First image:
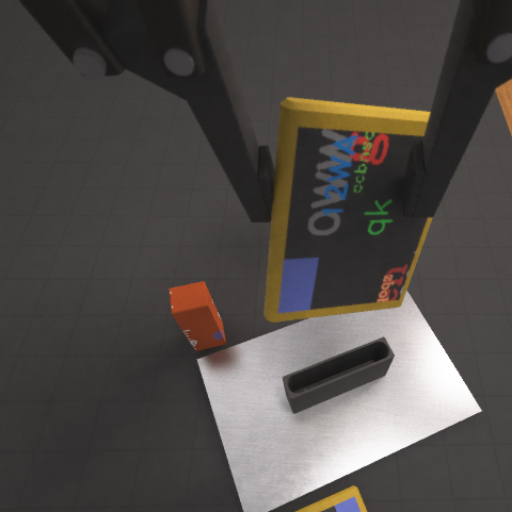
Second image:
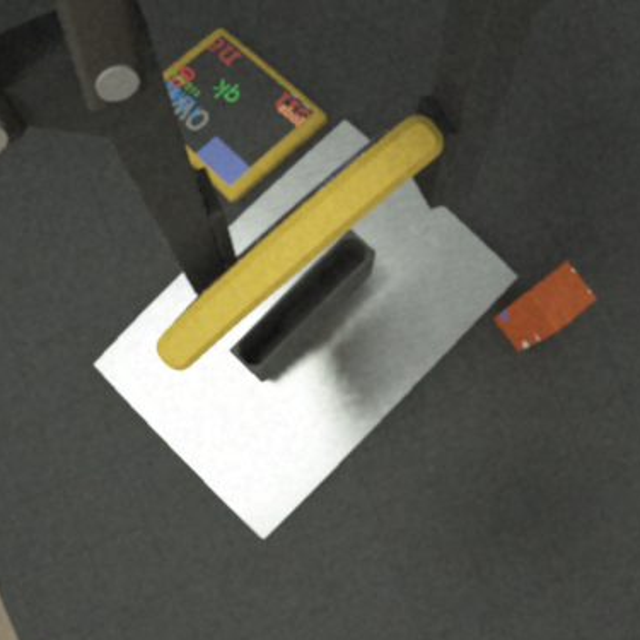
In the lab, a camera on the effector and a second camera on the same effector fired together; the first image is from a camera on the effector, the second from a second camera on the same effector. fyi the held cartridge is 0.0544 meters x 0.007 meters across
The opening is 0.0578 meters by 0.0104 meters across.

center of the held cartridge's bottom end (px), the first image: (336, 310)
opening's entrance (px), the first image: (339, 366)
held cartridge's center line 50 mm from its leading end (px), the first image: (366, 178)
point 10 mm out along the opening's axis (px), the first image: (340, 359)
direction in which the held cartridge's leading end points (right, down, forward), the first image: [-0.16, 0.76, 0.63]
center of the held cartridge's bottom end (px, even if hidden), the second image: (303, 215)
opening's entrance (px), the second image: (302, 300)
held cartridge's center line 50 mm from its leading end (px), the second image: (297, 234)
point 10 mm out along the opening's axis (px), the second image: (301, 293)
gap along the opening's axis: 68.6 mm
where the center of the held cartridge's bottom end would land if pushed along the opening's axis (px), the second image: (311, 282)
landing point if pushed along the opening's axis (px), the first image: (329, 374)
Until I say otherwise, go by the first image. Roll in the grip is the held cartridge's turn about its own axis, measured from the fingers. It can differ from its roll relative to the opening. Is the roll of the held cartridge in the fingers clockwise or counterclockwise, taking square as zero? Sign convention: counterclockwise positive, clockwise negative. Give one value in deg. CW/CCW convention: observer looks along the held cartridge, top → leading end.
22
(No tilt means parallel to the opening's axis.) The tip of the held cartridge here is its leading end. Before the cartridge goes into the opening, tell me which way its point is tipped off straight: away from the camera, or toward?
Toward
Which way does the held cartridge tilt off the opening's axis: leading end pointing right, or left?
left
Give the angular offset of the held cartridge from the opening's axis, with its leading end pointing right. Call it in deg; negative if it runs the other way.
-5
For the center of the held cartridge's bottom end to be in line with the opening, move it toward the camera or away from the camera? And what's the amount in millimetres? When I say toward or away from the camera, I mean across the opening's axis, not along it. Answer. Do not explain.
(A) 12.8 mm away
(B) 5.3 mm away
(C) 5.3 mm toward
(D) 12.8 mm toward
B
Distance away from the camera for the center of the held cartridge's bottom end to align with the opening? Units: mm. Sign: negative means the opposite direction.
5.3
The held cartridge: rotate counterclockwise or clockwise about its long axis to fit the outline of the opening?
counterclockwise
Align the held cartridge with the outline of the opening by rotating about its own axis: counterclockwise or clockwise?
counterclockwise
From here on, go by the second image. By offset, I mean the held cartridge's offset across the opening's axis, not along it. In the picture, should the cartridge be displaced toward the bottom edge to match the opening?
Yes
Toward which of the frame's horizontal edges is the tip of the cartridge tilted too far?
Toward the top edge
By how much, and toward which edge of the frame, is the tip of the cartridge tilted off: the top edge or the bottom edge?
23° toward the top edge
